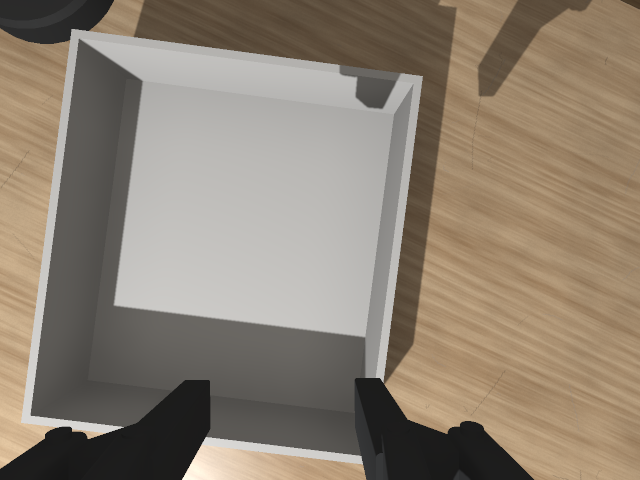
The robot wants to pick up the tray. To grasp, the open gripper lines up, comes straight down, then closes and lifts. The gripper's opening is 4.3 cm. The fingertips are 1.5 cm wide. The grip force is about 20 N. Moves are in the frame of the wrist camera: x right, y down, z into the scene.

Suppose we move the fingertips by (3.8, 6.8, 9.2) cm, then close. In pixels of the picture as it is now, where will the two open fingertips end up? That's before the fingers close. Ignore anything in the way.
(329, 460) and (409, 458)

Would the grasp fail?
Yes

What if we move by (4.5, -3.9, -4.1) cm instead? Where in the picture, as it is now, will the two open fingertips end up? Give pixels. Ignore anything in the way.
(383, 290) and (604, 288)

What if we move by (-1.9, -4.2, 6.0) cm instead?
(206, 256) and (301, 255)

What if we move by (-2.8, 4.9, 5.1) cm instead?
(179, 469) and (279, 467)

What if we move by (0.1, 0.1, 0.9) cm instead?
(222, 394) and (356, 392)

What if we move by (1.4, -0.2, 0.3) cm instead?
(258, 393) and (399, 392)

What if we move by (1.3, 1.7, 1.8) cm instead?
(263, 433) and (388, 431)

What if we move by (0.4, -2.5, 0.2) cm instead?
(225, 321) and (367, 319)
